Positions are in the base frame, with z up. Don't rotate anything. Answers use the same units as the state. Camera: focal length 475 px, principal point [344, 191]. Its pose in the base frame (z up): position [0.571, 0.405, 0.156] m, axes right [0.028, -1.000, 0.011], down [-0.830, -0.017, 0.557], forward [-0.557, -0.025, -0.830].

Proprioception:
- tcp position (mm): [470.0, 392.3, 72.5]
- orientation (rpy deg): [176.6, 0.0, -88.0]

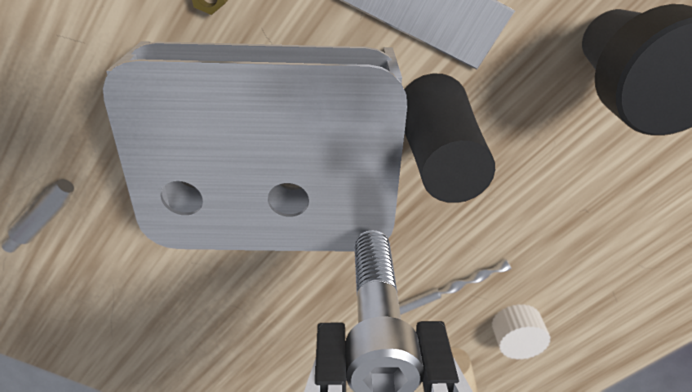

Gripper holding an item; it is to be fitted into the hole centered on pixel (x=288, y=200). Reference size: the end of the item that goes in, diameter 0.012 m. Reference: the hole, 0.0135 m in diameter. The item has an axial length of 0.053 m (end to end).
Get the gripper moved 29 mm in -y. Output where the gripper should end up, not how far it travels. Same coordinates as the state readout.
[470.0, 363.3, 72.5]
